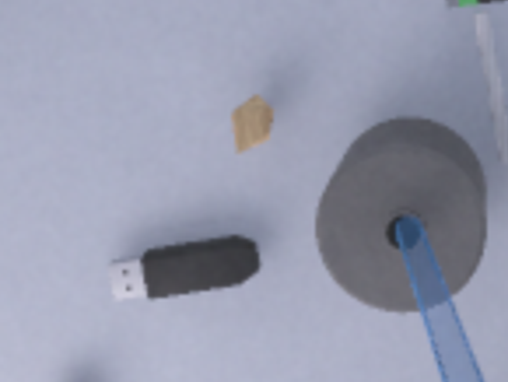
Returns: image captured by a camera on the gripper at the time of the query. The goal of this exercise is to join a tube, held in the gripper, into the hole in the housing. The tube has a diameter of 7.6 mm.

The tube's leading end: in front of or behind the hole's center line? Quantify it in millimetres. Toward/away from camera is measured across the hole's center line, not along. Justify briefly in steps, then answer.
Tip at (408, 228), hole at (403, 232)
Gap along the axis ≈ 3.1 mm
Pushed straight in, it lands at (409, 224)
Its miss has a component of 9.9 px toward the viewer
Scale that way ≈ 3.45 px/mm
Offset = 9.9 / 3.45 = 2.9 mm
So: In front, 2.9 mm
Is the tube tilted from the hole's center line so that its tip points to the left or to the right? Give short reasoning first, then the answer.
Tip at (408, 228)
50 mm back along its center line: (437, 310)
If it were straight, that would be at (388, 311)
The difference has a component of 48.0 px to the right
At about 4.48 px/mm, that's 48.0 / 4.48 = 10.7 mm
Its back end leans asin(10.7 / 50) = 12° that way, so its tip points to the left
So: Left
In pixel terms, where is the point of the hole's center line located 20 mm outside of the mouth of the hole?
(395, 261)
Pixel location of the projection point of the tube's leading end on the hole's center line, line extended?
(402, 237)
